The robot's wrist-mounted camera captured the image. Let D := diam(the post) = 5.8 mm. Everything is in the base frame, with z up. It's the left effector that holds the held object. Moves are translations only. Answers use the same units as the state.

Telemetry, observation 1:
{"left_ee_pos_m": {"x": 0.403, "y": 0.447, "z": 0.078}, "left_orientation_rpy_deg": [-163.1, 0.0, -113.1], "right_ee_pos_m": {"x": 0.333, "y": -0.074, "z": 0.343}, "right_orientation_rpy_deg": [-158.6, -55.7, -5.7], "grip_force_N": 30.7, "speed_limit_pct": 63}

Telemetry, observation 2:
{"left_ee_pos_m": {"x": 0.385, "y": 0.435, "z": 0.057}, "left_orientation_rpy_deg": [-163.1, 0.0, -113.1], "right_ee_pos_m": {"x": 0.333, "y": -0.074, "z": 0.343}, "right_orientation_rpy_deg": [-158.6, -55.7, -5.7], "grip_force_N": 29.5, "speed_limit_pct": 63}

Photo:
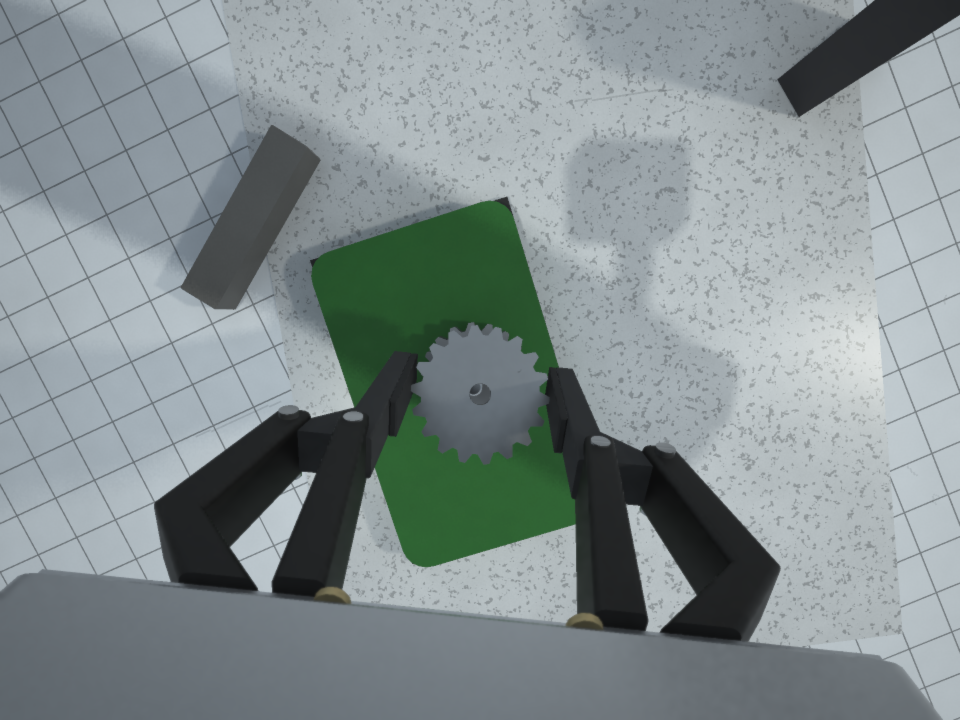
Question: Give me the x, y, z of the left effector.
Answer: {"x": 0.385, "y": 0.435, "z": 0.057}

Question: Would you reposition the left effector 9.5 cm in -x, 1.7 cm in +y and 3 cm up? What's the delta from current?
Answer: {"x": -0.095, "y": 0.017, "z": 0.030}

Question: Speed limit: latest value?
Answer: 63%
